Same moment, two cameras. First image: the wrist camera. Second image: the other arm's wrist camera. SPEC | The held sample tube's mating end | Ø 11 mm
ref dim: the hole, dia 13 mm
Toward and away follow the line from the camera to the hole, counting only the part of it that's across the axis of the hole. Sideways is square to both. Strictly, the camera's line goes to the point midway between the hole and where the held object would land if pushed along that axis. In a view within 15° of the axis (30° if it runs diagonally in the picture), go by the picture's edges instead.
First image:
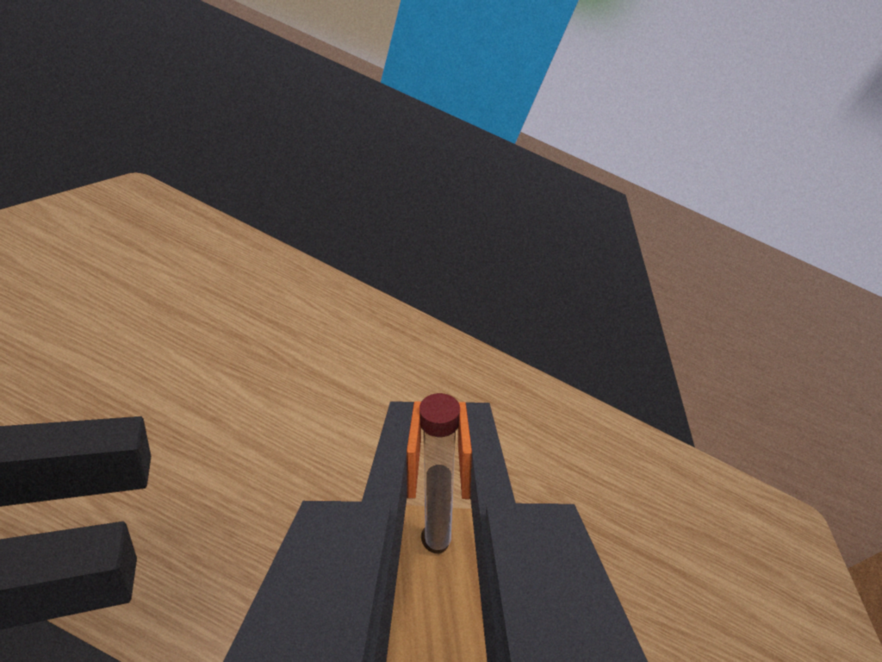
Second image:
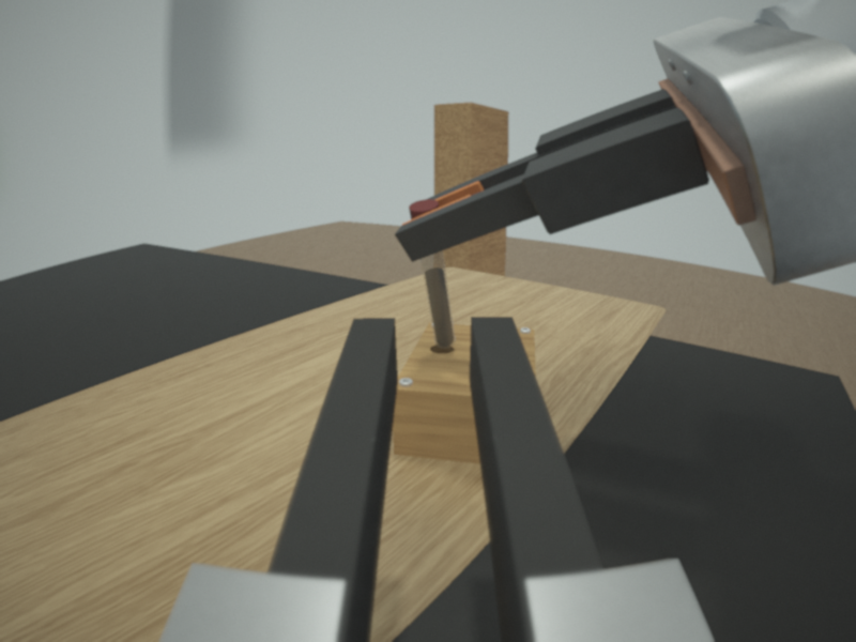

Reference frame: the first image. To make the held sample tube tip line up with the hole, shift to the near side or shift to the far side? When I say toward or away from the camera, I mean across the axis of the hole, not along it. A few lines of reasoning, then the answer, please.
The first image: tip at (438, 538), hole at (435, 538)
The second image: tip at (445, 342), hole at (442, 348)
Let g be the gap along the axis, d the offset away from the first image's camera, and s the offset to the right in the first image
s ≈ 1.0 mm
In the first image it looks 0.8 mm out along the axis: 0.54 g + 0.84 d = 0.8
In the second image it looks 3.4 mm out along the axis: 0.92 g + 0.3 d + 0.25 s = 3.4
Solving: g = 3.9 mm, d = -1.6 mm
So: Far side
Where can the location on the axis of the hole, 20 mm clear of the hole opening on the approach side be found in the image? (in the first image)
(451, 515)
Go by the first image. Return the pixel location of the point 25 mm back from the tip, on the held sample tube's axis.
(438, 504)
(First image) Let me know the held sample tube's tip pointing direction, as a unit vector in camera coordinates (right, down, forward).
[-0.01, 0.80, 0.60]
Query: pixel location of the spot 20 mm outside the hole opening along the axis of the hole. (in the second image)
(442, 313)
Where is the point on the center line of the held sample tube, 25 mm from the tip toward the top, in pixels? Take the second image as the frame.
(439, 304)
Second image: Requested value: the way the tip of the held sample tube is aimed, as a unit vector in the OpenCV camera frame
[0.14, 0.79, 0.60]
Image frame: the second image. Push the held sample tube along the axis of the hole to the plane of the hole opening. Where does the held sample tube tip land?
(445, 349)
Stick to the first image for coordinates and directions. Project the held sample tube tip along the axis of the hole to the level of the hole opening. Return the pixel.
(435, 542)
